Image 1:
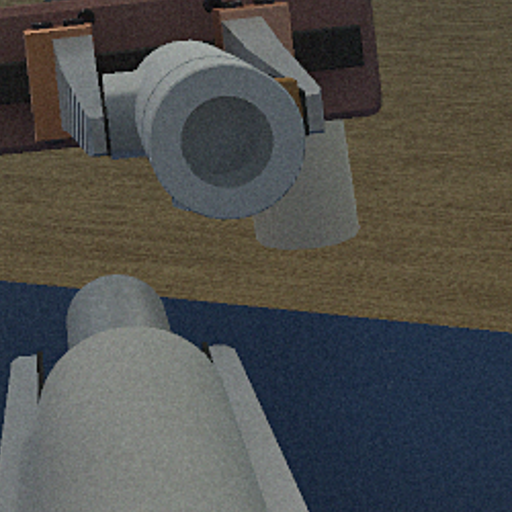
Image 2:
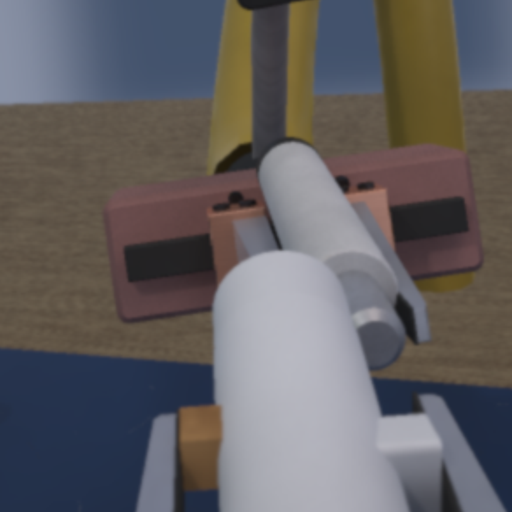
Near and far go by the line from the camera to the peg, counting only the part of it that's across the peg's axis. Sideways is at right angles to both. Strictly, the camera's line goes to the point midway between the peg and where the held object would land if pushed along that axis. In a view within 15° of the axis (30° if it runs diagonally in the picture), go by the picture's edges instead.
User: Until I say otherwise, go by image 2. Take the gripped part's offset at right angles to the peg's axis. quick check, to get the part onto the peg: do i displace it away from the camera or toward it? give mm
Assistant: away from the camera, 20.0 mm
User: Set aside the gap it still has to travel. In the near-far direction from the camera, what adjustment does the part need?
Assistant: Move it farther from the camera.
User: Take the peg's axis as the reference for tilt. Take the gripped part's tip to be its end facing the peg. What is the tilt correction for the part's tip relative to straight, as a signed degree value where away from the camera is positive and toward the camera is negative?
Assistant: +8.7°
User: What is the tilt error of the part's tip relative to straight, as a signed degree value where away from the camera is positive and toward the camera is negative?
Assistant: -8.7°
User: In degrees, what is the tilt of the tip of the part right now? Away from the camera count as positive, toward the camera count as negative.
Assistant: -8.7°
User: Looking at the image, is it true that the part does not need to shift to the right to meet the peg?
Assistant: No
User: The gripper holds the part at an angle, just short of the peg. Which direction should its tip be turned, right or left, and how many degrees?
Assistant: Left, 4.9 degrees
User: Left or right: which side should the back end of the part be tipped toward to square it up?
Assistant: Right
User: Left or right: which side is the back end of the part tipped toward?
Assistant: Left
